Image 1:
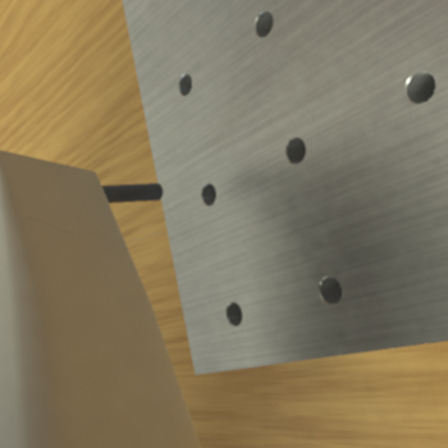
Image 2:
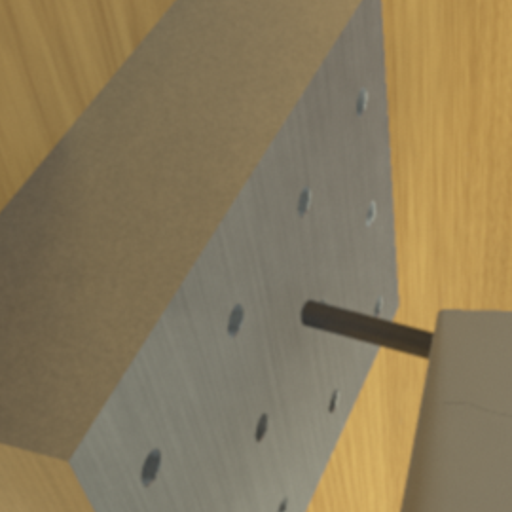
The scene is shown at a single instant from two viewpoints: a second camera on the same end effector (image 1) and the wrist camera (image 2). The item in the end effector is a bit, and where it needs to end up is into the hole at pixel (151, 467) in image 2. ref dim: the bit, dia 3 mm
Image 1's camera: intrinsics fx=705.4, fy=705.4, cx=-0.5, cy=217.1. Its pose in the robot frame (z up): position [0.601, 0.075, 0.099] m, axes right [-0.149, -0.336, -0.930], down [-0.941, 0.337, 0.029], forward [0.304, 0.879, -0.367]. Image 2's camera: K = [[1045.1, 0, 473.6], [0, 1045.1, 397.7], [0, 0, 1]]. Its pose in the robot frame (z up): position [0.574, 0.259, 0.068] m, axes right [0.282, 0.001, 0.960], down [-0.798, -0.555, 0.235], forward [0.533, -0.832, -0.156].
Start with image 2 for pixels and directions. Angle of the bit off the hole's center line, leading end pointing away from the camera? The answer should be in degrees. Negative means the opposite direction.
0.5
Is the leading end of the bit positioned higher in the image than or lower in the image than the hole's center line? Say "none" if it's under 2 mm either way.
higher
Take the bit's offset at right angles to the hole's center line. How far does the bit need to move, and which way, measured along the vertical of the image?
19.7 mm toward the bottom
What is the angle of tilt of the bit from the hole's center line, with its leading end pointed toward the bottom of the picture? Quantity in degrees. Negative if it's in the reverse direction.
-1.8
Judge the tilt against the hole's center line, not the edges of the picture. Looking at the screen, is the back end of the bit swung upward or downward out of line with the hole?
downward
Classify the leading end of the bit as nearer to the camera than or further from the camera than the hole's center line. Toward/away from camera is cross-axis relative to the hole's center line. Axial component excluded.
further
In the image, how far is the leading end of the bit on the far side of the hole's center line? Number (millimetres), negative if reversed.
9.9
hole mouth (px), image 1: [234, 314]
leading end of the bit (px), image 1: [159, 191]
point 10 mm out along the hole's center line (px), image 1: [182, 319]
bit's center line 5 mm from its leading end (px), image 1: [134, 193]
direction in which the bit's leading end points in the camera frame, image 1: [0.92, -0.06, 0.38]
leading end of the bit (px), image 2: [304, 311]
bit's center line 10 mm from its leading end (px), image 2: [390, 335]
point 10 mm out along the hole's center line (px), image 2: [243, 492]
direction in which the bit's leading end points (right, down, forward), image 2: [-0.95, -0.26, 0.17]
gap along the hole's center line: 7.9 mm
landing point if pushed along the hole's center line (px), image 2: [237, 295]
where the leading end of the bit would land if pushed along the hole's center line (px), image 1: [197, 191]
